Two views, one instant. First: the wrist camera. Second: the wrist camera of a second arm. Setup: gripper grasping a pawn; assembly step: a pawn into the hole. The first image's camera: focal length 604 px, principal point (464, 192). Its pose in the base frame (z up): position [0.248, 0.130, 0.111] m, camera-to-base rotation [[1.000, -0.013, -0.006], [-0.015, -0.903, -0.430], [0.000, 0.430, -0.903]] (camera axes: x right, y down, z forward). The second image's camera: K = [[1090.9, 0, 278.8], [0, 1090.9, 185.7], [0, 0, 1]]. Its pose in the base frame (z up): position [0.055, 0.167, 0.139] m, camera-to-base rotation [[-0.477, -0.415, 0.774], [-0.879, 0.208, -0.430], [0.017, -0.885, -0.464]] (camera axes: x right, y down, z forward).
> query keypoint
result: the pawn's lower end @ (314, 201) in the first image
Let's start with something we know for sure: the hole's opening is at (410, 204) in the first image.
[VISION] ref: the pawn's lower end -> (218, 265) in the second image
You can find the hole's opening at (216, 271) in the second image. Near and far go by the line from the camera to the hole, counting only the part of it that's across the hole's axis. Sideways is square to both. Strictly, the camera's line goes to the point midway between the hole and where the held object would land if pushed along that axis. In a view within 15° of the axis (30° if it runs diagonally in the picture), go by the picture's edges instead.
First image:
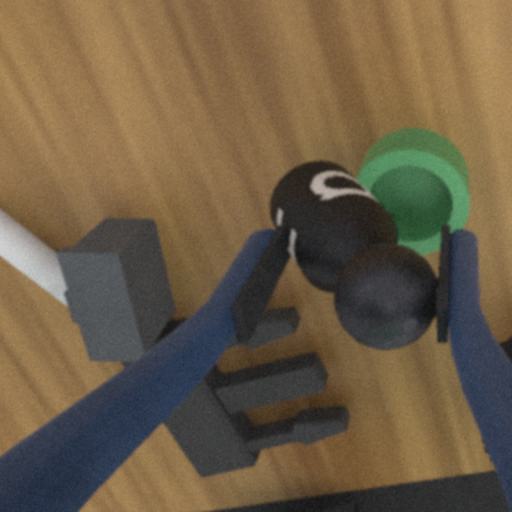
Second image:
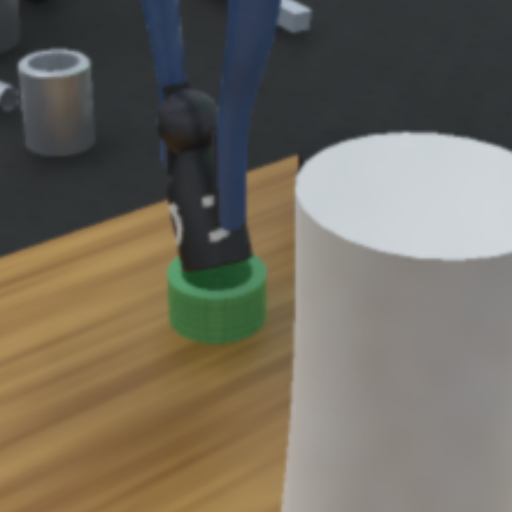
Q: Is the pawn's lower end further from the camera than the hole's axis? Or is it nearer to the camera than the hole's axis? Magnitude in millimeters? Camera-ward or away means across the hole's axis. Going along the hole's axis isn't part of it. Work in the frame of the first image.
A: 1.0 mm nearer

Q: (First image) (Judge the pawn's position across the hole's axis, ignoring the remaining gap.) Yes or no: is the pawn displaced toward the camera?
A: Yes

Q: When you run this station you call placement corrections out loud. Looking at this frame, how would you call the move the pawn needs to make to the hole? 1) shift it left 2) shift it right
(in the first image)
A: 2

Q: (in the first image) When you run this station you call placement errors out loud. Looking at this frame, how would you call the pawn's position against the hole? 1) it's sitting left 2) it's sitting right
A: 1

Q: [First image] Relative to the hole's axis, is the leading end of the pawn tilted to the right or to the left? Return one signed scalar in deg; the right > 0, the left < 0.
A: -29

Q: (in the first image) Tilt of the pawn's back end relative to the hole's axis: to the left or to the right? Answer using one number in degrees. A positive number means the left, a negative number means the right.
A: -29

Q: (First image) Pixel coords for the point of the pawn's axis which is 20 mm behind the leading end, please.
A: (360, 260)

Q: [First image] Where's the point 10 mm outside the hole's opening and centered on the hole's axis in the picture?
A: (405, 231)

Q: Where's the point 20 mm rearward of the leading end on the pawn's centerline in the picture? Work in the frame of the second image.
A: (198, 167)

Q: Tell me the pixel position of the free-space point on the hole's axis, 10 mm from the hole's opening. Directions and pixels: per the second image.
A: (216, 231)

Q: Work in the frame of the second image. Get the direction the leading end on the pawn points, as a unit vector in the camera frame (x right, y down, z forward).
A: [0.20, 0.98, 0.00]

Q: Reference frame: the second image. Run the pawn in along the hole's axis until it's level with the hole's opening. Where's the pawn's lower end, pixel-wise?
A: (218, 312)

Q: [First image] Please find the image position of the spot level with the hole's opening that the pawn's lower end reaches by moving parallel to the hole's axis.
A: (328, 173)
